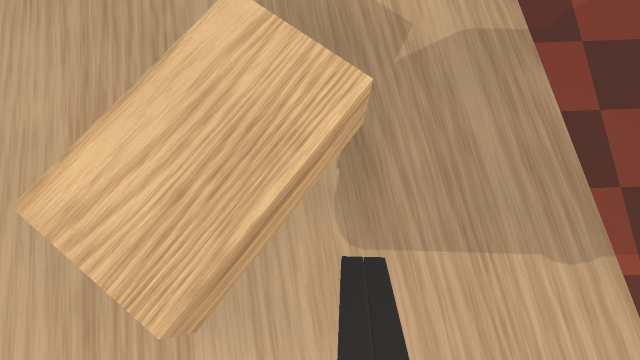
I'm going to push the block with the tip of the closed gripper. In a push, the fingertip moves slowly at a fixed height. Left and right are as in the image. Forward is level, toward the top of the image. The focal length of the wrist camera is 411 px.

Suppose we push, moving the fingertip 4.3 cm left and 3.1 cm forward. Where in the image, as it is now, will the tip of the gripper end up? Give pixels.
(240, 183)

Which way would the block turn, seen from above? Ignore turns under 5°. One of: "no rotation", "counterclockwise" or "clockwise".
no rotation
